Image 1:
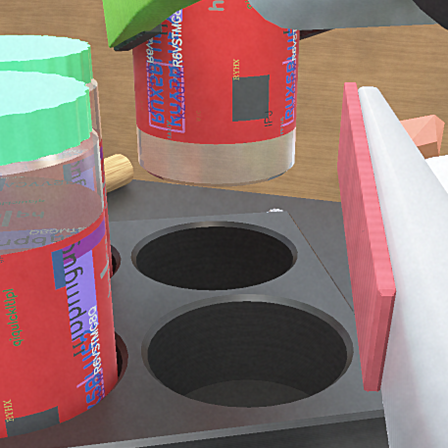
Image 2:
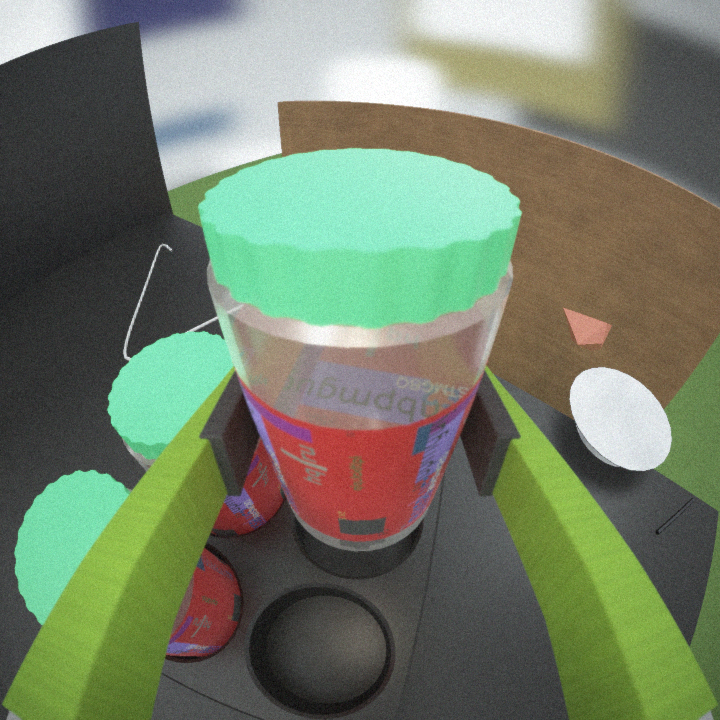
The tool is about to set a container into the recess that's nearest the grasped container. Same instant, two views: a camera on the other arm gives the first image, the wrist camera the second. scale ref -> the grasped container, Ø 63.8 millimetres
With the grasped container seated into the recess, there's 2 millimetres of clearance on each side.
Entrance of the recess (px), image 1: [215, 252]
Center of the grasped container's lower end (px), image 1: [217, 162]
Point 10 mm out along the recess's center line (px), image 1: [214, 230]
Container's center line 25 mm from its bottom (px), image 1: [216, 102]
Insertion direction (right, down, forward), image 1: [-0.02, 0.91, 0.41]
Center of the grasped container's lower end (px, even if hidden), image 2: [360, 483]
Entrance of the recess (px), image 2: [357, 514]
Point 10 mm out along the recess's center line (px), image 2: [356, 508]
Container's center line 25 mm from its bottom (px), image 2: [360, 455]
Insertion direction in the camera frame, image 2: [0.00, 0.70, 0.71]
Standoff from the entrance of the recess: 39.9 mm
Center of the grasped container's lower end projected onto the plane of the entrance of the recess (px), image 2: [360, 513]
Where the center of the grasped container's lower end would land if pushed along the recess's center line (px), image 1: [218, 250]
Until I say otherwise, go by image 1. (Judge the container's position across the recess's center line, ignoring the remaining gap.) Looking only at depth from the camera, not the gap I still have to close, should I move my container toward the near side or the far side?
Toward the near side.
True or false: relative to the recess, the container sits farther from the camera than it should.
True
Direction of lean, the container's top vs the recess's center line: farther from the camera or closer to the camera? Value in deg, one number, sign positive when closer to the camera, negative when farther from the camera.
0.1
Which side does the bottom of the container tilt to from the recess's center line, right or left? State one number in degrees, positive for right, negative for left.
-0.2
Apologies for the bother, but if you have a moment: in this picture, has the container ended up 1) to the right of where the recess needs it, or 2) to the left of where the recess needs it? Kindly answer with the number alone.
1
